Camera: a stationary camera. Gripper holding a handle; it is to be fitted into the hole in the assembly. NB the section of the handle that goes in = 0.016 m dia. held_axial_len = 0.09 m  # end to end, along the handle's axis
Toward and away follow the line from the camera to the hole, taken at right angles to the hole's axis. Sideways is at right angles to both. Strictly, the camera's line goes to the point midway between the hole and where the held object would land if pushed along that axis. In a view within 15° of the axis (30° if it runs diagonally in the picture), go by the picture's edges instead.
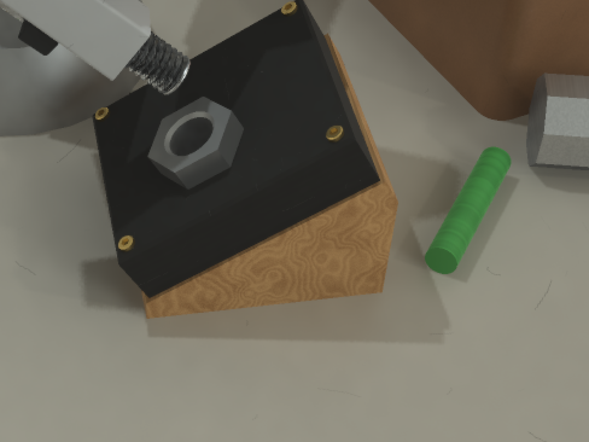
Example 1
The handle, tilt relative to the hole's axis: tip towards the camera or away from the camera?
towards

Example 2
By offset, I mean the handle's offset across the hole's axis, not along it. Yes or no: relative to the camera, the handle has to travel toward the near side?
Yes

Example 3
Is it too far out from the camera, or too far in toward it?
Too far out from the camera, 12.7 mm.

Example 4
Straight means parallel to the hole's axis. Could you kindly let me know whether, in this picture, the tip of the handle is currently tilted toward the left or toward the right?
The tip is tilted toward the right.

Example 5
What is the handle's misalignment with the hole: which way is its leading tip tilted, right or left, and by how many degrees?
Right, 18 degrees

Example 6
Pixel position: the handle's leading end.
(177, 77)

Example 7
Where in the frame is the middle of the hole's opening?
(189, 133)

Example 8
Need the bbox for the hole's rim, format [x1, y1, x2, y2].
[167, 114, 210, 153]

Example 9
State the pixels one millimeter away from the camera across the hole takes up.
1.7

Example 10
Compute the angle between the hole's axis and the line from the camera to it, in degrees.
52

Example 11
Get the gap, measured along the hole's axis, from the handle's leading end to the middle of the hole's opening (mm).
13.3

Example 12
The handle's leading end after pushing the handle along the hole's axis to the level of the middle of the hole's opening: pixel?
(195, 101)

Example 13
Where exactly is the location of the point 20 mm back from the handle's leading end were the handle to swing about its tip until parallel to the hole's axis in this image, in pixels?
(149, 38)
